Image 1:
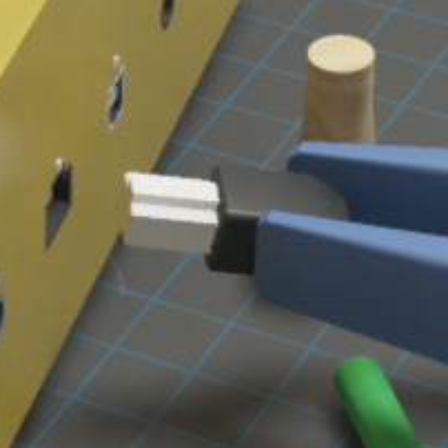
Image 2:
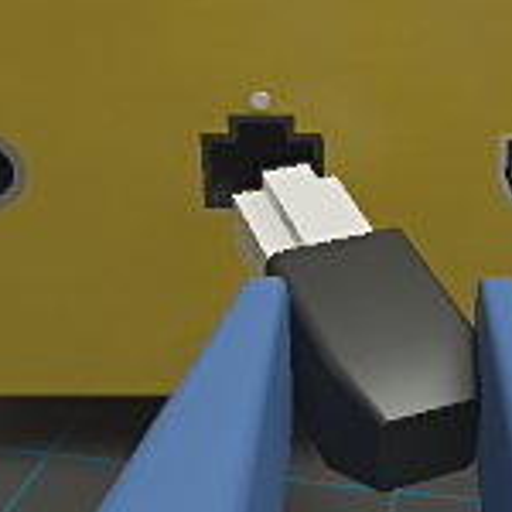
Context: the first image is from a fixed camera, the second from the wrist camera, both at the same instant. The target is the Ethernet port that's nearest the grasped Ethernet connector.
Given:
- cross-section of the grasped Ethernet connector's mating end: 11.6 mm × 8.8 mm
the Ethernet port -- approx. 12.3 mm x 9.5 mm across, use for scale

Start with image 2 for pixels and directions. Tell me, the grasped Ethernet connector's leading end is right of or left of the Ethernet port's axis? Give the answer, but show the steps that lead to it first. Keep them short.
Tip at (284, 209), Ethernet port at (263, 170)
Gap along the axis ≈ 10.7 mm
Pushed straight in, it lands at (291, 175)
Its miss has a component of 28.3 px right
Scale that way ≈ 8.51 px/mm
Offset = 28.3 / 8.51 = 3.3 mm
=> right

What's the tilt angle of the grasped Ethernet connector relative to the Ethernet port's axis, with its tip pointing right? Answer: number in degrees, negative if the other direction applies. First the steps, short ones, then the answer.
Tip at (284, 209)
30 mm back along its center line: (391, 385)
If it were straight, that would be at (258, 340)
The difference has a component of 143.6 px right
At about 11.19 px/mm, that's 143.6 / 11.19 = 12.8 mm
Its back end leans asin(12.8 / 30) = 25° that way, so its tip points left
=> -25

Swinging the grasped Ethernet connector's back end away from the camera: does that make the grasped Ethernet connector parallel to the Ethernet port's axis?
no

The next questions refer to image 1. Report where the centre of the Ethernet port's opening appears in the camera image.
(58, 206)

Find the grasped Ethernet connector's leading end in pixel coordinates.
(124, 208)

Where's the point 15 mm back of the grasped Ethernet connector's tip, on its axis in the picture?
(210, 217)

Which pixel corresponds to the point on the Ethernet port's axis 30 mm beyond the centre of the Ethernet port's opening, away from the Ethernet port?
(229, 236)

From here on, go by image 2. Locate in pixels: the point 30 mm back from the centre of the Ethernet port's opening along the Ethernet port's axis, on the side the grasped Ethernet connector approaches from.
(234, 280)

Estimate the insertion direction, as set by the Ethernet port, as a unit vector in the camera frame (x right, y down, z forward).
[0.00, -0.41, 0.91]

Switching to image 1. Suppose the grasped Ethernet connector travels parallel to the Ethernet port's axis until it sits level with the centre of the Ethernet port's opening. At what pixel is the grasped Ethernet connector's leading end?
(64, 197)

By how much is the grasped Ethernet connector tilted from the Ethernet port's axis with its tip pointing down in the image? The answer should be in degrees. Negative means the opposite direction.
4
